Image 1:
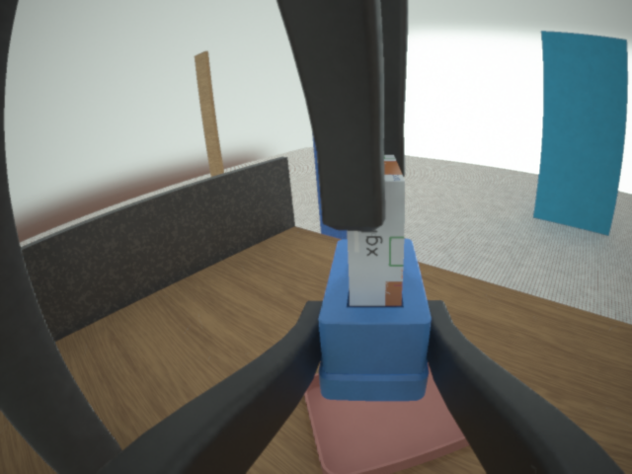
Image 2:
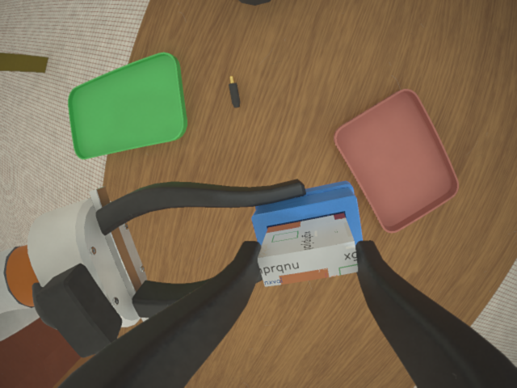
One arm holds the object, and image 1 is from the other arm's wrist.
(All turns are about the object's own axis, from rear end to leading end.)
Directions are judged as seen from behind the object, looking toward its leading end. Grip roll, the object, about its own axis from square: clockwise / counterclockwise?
Counterclockwise
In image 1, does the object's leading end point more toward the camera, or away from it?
Away
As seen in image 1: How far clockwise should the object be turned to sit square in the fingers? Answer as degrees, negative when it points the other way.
11
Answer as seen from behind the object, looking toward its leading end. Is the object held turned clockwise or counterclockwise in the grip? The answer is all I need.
Counterclockwise
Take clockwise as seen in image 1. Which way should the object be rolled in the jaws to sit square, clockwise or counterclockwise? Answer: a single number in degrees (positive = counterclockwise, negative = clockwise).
-11
